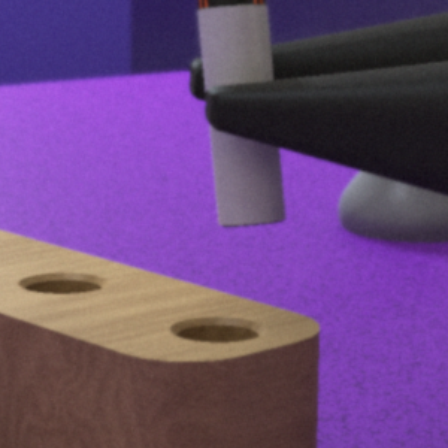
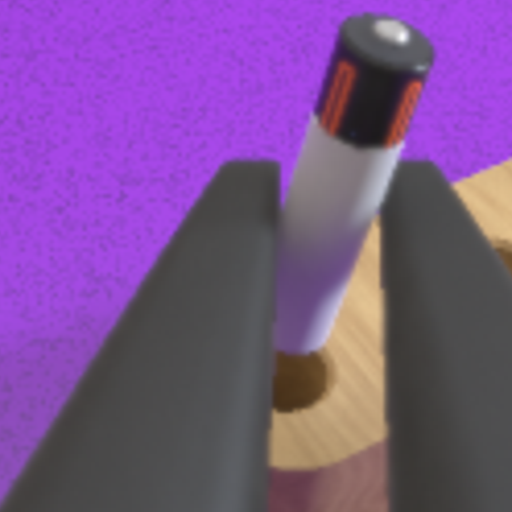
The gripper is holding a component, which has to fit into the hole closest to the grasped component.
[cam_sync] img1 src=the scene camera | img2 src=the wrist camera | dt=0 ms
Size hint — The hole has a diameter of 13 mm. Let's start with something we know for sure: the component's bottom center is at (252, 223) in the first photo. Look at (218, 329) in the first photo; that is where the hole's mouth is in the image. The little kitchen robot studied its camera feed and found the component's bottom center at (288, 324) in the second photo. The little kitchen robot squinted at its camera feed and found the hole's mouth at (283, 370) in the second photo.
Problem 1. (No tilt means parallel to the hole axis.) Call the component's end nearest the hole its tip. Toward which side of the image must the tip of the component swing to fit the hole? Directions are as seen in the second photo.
Right

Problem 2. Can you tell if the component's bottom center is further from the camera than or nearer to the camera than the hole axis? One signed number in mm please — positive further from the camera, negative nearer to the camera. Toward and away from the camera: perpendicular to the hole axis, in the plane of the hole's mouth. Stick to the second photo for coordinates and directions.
-5

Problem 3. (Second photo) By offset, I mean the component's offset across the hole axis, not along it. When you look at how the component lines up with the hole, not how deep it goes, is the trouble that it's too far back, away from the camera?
No

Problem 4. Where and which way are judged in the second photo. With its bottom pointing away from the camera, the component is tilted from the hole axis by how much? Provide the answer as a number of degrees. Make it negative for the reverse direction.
-5
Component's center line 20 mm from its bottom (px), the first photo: (240, 94)
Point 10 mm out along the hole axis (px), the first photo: (218, 267)
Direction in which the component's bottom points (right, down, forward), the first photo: [0.07, 0.99, 0.15]
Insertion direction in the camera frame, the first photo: [-0.05, 0.96, 0.28]
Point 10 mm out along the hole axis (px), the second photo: (288, 326)
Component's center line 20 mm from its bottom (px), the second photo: (329, 209)
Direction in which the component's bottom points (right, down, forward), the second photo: [-0.26, 0.84, 0.47]
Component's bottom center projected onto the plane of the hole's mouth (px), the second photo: (280, 400)
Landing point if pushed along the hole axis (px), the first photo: (251, 328)

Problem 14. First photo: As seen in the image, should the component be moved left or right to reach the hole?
Left

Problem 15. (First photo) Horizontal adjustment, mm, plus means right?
-5 mm
